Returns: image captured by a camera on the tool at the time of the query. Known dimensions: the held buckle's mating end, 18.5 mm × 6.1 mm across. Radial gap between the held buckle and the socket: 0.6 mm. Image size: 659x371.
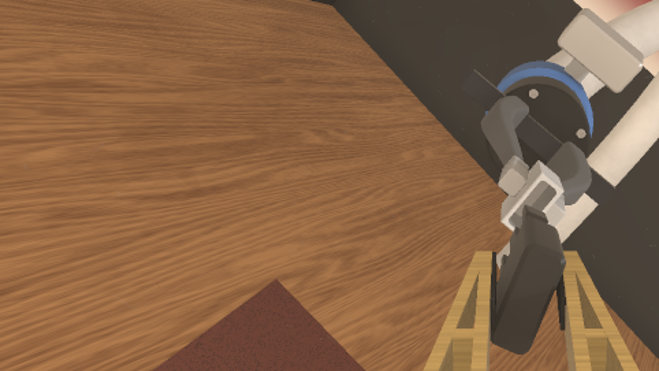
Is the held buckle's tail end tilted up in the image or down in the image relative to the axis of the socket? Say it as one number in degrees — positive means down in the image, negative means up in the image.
0.0
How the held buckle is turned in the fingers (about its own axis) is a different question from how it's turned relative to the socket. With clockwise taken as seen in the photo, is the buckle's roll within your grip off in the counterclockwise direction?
No
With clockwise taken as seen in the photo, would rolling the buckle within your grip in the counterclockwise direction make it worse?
No
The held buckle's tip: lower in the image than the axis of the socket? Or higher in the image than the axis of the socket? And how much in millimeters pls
higher, 4.4 mm
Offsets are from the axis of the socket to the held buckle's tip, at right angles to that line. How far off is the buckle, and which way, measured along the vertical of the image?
4.4 mm toward the top
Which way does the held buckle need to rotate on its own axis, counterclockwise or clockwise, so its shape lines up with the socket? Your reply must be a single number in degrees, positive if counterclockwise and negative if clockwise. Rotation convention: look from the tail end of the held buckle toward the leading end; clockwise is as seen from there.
-16.8
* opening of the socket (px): (532, 206)
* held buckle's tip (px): (523, 236)
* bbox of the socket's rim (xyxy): [506, 178, 558, 234]
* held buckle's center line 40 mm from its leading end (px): (526, 285)
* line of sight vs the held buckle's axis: 14.8°
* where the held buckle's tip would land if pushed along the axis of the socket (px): (520, 194)
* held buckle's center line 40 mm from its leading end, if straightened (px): (526, 285)
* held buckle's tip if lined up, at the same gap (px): (538, 252)
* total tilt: 0.0°
